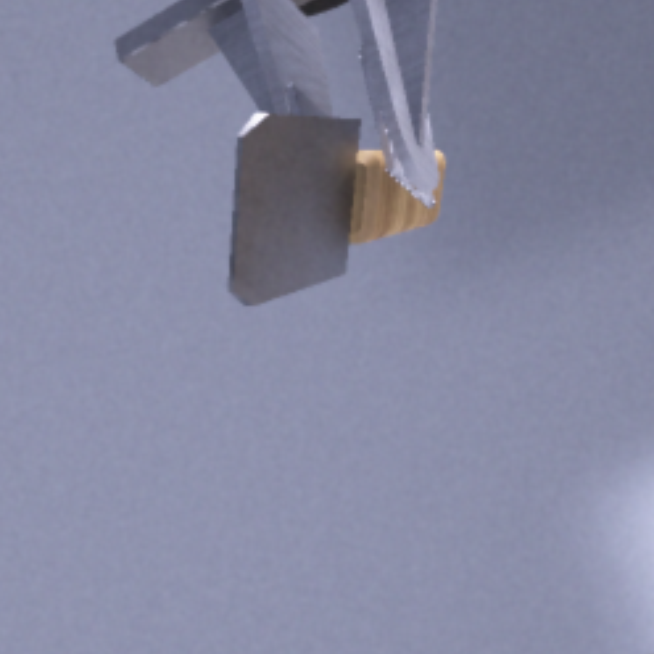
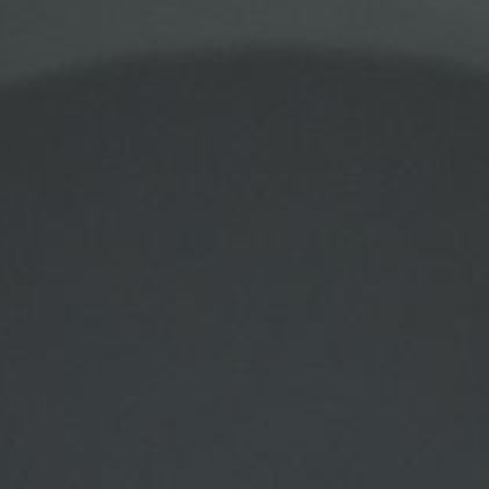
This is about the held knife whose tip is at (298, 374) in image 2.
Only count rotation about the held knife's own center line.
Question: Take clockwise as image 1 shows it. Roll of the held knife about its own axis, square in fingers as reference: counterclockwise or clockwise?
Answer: Clockwise
